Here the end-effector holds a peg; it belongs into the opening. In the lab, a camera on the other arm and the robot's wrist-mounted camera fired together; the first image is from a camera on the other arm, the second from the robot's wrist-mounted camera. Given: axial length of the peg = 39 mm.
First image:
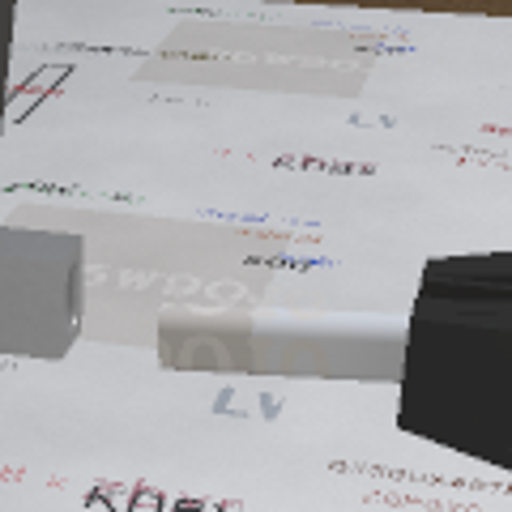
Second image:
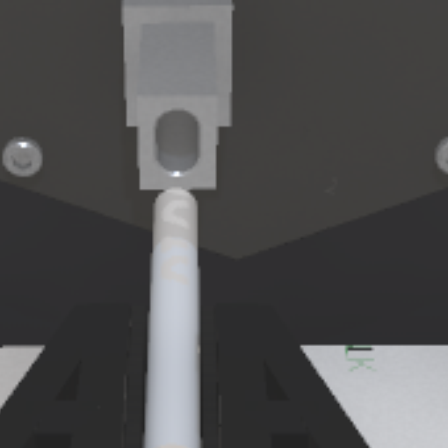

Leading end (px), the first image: (163, 336)
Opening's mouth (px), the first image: (72, 298)
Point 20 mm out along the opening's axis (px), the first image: (264, 321)
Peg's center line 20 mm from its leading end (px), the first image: (360, 346)
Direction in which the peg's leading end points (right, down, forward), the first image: [-0.94, -0.08, 0.33]
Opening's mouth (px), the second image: (177, 143)
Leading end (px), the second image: (175, 220)
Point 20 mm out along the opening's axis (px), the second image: (176, 256)
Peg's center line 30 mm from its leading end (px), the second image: (173, 407)
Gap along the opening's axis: 9.8 mm
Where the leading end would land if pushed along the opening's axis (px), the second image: (176, 168)
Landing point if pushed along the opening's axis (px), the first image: (71, 324)

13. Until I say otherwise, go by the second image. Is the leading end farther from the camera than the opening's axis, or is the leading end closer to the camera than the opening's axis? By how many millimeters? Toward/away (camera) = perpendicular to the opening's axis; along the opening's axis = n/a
Farther, 3.0 mm

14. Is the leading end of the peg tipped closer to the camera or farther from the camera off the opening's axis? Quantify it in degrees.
Farther, 5 degrees

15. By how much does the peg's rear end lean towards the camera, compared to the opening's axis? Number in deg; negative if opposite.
5

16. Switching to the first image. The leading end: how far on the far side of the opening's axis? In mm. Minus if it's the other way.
1.1

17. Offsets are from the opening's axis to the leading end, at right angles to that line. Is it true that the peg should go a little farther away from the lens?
No
